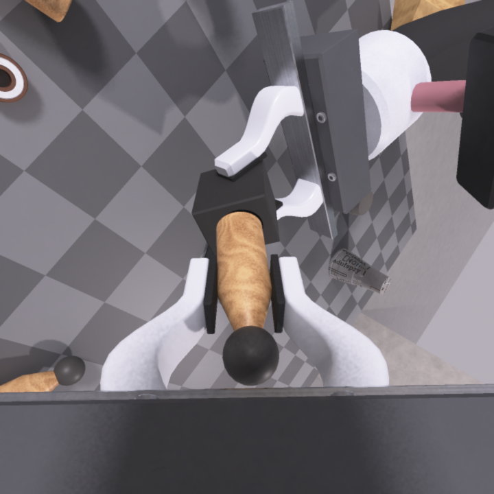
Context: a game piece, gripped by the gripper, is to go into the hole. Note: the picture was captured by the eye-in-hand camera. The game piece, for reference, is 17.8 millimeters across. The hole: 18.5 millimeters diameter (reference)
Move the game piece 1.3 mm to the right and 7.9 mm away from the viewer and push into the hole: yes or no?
No. Swing the game piece's back end 5.1 deg to the left and 6.0 deg toward the viewer, pivoting on its leading end. Then make that move, and push it straight in.
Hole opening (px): [242, 227]
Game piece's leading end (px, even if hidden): [239, 228]
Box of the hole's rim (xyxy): [221, 209, 263, 242]
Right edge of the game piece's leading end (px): [260, 227]
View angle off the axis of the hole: 38.3 deg
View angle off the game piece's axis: 44.8 deg
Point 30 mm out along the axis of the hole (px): [241, 278]
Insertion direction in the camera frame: [0.00, -0.67, 0.74]
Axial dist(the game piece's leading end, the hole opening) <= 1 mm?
No
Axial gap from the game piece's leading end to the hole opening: 10.8 mm
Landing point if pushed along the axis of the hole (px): [239, 212]
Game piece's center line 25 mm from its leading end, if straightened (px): [237, 275]
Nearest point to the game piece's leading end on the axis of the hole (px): [241, 243]
